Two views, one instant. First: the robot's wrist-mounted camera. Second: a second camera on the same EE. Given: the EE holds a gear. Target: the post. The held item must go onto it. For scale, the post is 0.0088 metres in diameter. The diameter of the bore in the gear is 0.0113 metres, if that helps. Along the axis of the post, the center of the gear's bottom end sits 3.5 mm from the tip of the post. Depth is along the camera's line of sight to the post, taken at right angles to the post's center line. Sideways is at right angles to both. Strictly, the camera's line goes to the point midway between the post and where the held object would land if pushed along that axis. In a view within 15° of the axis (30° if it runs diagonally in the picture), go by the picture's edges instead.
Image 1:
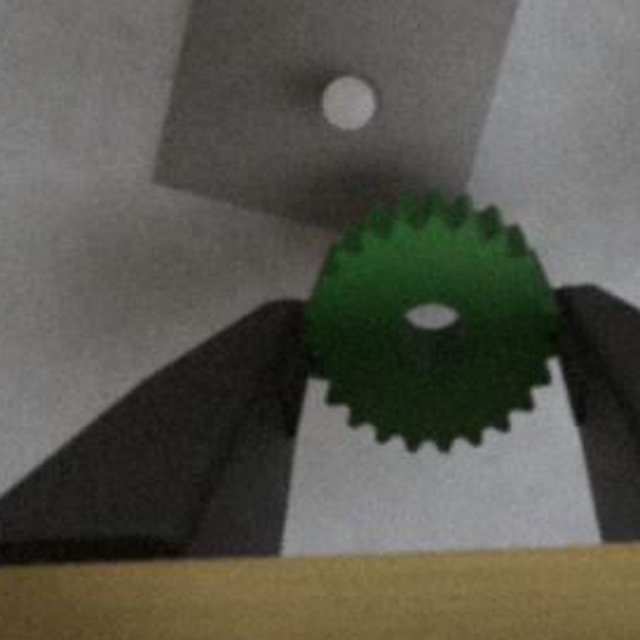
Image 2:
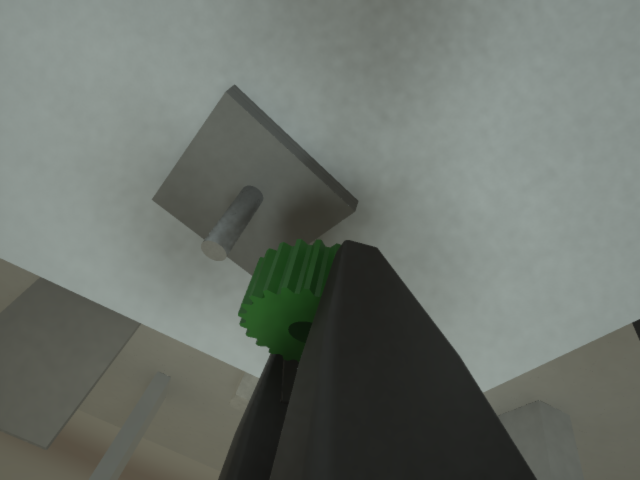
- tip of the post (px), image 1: [348, 103]
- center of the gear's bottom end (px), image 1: [431, 298]
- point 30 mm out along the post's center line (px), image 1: [325, 111]
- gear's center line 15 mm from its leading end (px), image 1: [431, 337]
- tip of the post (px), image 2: [213, 251]
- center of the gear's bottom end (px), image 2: [319, 285]
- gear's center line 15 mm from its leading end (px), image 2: [309, 330]
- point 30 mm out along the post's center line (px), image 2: [159, 328]
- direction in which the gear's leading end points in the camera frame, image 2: [0.18, -0.70, 0.69]
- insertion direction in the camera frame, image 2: [0.26, -0.65, 0.71]
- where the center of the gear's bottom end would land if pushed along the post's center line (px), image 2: [322, 277]
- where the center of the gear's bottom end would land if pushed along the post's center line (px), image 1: [431, 292]
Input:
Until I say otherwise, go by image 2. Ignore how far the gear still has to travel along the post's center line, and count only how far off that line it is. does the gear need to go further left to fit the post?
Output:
yes
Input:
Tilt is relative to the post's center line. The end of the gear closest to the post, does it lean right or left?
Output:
It leans left.
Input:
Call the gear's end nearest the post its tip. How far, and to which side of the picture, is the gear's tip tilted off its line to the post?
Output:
6° to the left
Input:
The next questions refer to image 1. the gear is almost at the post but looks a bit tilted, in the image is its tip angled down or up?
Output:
its tip is angled up.
